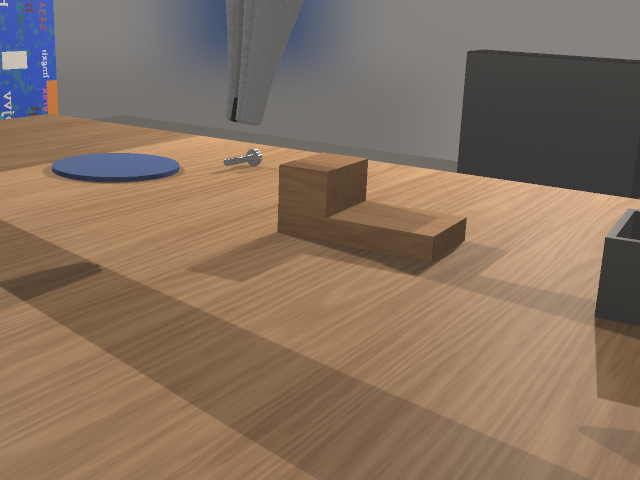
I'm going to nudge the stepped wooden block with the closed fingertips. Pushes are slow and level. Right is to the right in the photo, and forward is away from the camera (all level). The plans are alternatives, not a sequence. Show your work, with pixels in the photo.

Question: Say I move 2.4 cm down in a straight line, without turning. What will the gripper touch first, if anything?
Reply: Path of the gripper's tip: (243, 123) to (242, 160)
Height above the table: 6.2 cm to 3.8 cm
Nothing is in the way.
Answer: Nothing

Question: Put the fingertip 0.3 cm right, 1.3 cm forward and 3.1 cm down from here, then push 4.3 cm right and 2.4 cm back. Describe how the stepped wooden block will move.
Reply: Center of mass: (353, 209)
Path: (249, 167) to (314, 177)
The line of the push goes through the center of mass.
That leaves almost no lever to turn it.
Answer: It slides along with almost no turn.

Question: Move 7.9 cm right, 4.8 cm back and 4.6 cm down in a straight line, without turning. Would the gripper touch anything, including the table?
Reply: Path of the gripper's tip: (243, 123) to (367, 217)
Height above the table: 6.2 cm to 1.6 cm
After 4.2 cm, a finger hits the stepped wooden block at (303, 161).
Answer: Yes
